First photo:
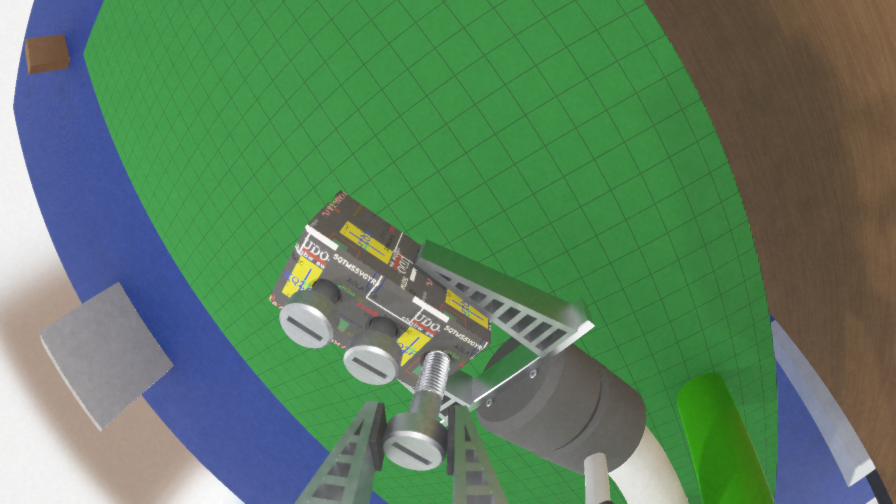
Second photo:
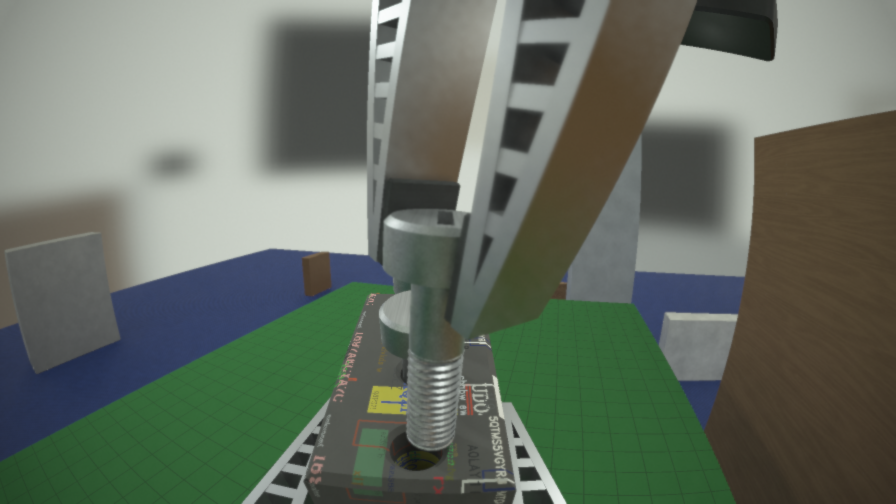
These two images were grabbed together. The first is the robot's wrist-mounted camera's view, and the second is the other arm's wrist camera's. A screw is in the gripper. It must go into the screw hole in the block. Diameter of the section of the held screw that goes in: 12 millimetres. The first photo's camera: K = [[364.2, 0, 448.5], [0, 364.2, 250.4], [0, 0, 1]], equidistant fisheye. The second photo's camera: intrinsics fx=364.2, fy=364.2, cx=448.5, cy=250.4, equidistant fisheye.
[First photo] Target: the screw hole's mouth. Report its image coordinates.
(437,362)
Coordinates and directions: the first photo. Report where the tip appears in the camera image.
(438,360)
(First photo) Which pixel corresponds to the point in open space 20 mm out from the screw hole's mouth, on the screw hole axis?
(432,395)
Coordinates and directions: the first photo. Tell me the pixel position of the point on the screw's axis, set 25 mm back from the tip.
(427,398)
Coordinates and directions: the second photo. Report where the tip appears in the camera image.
(430,435)
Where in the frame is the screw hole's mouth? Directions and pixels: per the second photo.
(416,446)
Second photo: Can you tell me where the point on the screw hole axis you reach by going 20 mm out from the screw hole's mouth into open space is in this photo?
(412,390)
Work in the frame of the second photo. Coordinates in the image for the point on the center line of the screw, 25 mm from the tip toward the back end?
(436,350)
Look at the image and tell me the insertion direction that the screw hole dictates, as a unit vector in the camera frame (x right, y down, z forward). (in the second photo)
[-0.02, 0.93, 0.37]
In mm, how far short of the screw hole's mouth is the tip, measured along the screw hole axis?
2.2 mm
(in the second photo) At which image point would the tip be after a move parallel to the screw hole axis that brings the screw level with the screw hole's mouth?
(430,441)
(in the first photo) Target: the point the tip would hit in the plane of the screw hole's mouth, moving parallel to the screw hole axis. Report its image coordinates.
(438,356)
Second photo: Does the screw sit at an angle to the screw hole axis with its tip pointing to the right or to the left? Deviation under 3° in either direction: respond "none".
Left
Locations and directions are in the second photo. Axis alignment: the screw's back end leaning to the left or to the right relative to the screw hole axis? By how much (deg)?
3.9° right
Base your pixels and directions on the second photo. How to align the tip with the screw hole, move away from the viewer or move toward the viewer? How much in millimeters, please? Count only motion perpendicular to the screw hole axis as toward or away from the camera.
1.5 mm toward
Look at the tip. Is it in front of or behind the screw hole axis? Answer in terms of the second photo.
Behind
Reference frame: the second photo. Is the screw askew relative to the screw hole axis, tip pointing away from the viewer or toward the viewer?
Toward
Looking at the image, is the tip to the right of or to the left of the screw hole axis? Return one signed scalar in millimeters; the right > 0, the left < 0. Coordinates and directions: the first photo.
0.2
